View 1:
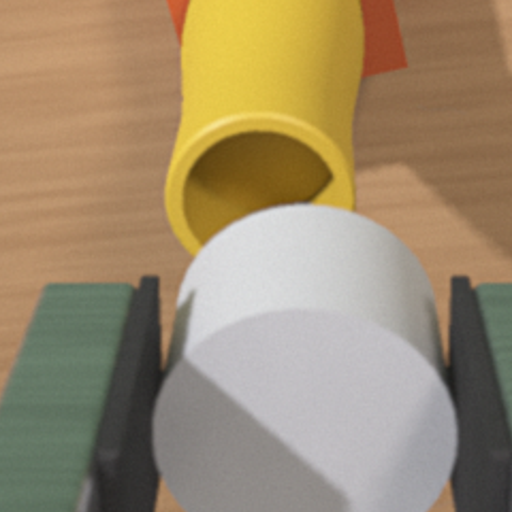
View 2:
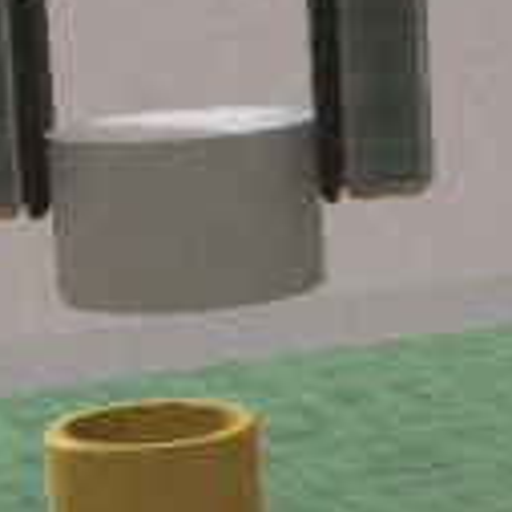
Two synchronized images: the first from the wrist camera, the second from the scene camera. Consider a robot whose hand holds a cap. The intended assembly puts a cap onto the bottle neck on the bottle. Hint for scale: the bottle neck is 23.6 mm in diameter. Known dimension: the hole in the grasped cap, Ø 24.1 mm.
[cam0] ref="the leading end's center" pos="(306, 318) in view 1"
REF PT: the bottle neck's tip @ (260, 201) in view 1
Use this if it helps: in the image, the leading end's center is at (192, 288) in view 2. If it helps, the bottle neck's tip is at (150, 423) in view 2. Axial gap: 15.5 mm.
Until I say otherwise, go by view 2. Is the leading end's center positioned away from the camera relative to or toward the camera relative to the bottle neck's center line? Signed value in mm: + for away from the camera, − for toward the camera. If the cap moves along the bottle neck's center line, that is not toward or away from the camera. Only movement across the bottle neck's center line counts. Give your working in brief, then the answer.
View 2: leading end at (192, 288), bottle neck at (150, 423)
View 1: leading end at (306, 318), bottle neck at (260, 201)
Let g be the gap along the axis, d the offset away from view 2's camera, and s the offset to the right in view 2
s ≈ 5.5 mm
In view 2 it looks 13.9 mm out along the axis: 0.97 g + 0.23 d = 13.9
In view 1 it looks 12.0 mm out along the axis: 0.52 g - 0.85 d - 0.1 s = 12.0
Solving: g = 15.6 mm, d = -5.2 mm
Answer: -5.2
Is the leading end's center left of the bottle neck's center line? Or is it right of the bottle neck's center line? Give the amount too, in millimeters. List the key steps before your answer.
Leading end at (192, 288), bottle neck at (150, 423)
Gap along the axis ≈ 15.5 mm
Pushed straight on, it lands at (201, 431)
Its miss has a component of 50.7 px right
Scale that way ≈ 9.2 px/mm
Offset = 50.7 / 9.2 = 5.5 mm
Answer: 5.5 mm right
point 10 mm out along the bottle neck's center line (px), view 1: (256, 248)
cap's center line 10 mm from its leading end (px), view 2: (185, 195)
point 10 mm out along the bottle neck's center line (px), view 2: (144, 333)
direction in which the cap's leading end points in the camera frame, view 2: [0.07, 0.98, 0.16]
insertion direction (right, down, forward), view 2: [0.06, 0.98, 0.16]
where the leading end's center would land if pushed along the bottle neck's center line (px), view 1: (307, 238)
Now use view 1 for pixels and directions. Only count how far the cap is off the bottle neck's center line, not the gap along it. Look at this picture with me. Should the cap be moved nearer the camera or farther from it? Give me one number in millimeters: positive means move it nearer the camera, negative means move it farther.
+4.9 mm
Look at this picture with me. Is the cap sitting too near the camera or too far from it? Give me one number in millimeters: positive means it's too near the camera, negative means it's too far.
-4.9 mm
